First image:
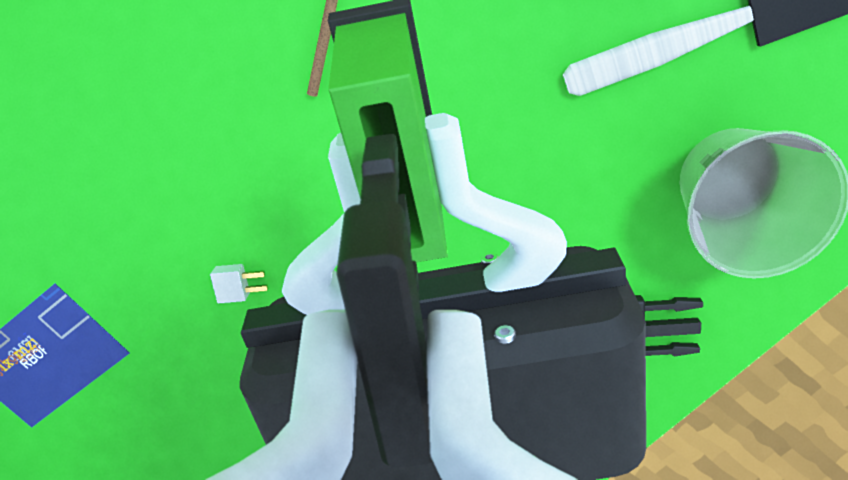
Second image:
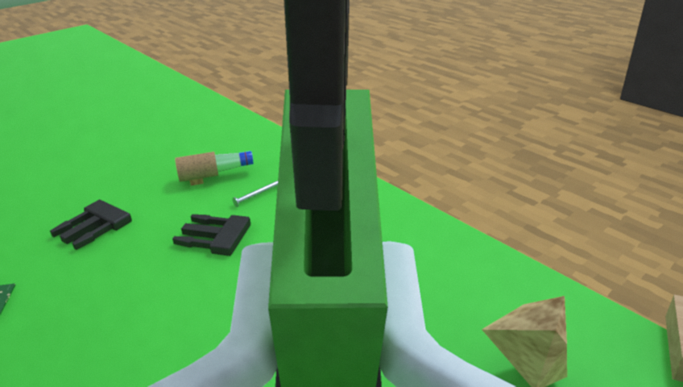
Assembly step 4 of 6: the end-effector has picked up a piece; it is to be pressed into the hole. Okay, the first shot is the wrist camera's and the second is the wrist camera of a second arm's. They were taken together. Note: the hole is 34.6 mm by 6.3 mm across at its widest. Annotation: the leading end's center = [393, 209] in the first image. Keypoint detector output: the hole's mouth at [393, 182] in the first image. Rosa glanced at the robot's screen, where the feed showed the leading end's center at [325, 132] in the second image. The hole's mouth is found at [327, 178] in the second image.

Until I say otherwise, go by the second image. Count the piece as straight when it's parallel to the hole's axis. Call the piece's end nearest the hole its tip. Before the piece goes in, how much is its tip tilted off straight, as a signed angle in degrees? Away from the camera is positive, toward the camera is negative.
-6°
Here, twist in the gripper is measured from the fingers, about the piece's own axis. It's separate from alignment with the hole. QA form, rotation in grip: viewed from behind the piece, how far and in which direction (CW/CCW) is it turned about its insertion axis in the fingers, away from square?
9° CCW
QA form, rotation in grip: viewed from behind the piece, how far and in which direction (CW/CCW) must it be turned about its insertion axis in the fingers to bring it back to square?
9° CW
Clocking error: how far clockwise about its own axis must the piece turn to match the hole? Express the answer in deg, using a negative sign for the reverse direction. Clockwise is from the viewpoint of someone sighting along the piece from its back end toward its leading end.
-3
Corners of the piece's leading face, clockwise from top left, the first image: [365, 137], [395, 133], [418, 273], [391, 277]
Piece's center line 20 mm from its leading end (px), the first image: [392, 272]
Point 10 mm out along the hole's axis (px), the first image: [394, 212]
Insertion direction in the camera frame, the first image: [-0.05, -0.62, 0.78]
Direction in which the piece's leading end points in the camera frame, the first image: [-0.03, -0.54, 0.84]
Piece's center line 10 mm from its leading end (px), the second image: [324, 67]
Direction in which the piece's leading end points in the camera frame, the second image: [-0.01, 0.73, 0.68]
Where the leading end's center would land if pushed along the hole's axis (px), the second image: [325, 178]
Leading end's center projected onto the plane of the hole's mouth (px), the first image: [392, 182]
